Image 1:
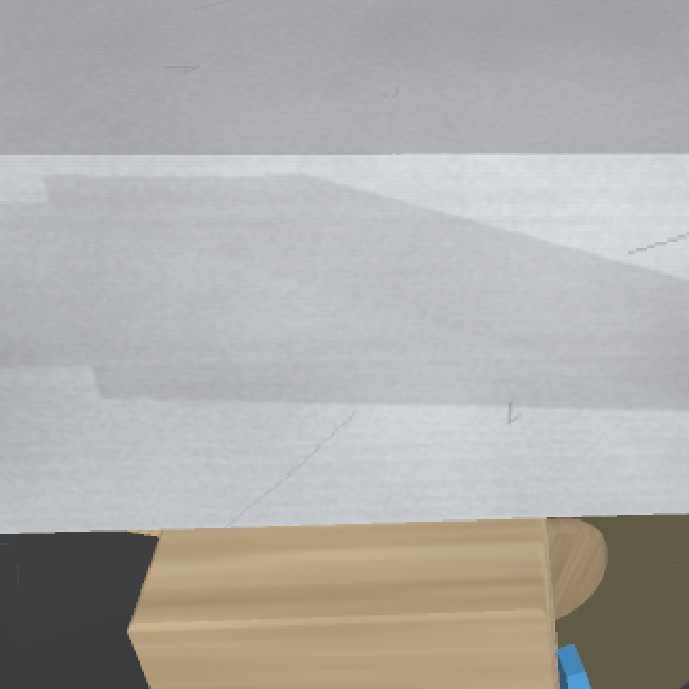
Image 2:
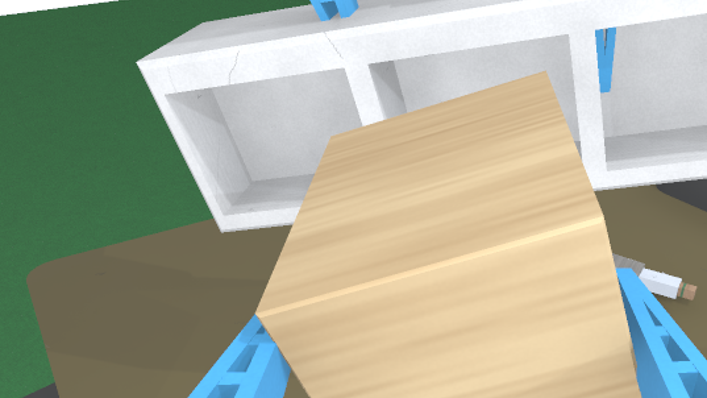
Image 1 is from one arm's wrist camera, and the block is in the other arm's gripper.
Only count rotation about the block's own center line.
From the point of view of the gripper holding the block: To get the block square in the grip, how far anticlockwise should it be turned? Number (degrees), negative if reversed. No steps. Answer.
-17
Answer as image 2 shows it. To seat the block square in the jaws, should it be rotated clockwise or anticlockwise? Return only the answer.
Clockwise
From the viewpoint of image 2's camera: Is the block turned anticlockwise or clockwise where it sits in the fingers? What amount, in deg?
Anticlockwise, 17°
